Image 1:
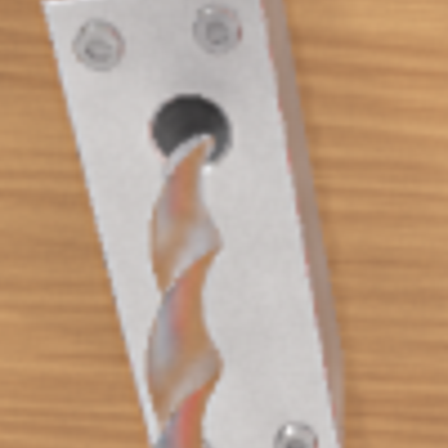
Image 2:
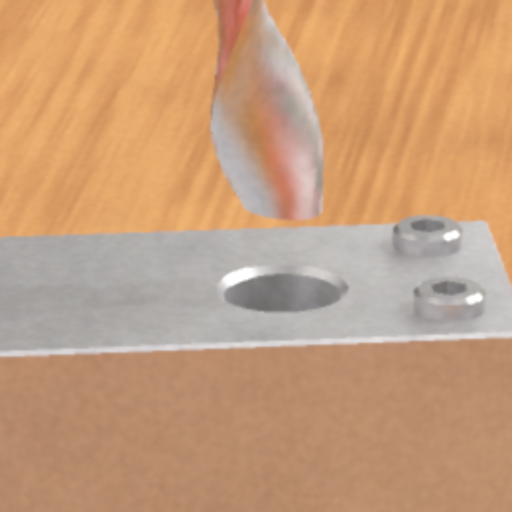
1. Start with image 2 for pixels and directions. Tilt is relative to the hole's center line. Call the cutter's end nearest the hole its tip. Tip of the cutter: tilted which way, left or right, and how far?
10.2° to the right
